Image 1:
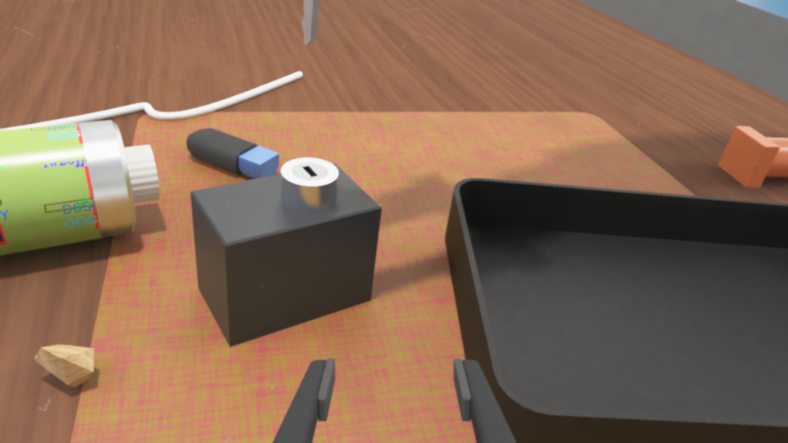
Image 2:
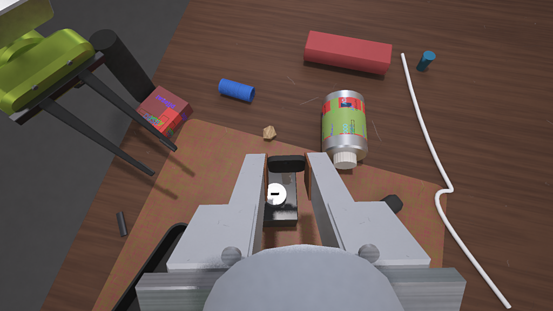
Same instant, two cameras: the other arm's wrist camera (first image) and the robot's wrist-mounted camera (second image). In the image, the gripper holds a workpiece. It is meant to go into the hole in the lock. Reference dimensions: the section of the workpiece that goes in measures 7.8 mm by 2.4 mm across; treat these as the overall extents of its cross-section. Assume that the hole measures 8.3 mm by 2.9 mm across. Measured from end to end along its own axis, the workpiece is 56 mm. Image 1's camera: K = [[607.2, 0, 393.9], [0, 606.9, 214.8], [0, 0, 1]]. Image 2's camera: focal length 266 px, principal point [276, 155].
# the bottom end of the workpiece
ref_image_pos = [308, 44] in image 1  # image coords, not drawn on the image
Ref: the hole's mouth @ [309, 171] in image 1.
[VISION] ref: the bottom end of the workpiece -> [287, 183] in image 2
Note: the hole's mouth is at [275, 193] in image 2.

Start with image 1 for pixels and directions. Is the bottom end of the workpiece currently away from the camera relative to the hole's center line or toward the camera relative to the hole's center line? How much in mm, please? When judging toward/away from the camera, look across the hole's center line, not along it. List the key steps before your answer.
Image 1: tip at [308, 44], hole at [309, 171]
Image 2: tip at [287, 183], hole at [275, 193]
Let g be the gap along the axis, d the offset away from image 1's camera, and s the offset to the right in image 1
s ≈ -2.4 mm
In image 1 it looks 44.5 mm out along the axis: 0.87 g + 0.49 d = 44.5
In image 2 it looks 10.7 mm across the axis (right is positive): 0.86 d - 0.51 s = 10.7
Solving: g = 44.9 mm, d = 11.0 mm
Answer: 11.0 mm away
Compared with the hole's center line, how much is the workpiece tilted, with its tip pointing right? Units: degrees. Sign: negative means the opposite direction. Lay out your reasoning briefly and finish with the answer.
Tip at [308, 44]
10 mm back along its center line: [309, 15]
If it were straight, that would be at [309, 15]
The difference has a component of 0.7 px right
At about 2.97 px/mm, that's 0.7 / 2.97 = 0.2 mm
Its upper end leans asin(0.2 / 10) = 1° that way, so its tip points left
Answer: -1
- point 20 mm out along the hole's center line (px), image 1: [312, 122]
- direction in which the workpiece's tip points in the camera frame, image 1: [-0.14, 0.81, 0.56]
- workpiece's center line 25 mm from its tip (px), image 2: [286, 173]
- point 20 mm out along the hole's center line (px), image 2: [274, 188]
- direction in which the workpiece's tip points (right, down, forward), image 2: [0.06, 0.37, 0.93]
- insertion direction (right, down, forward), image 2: [0.02, 0.38, 0.93]
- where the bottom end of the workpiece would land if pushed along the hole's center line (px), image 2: [286, 196]
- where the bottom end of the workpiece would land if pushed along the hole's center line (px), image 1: [304, 157]
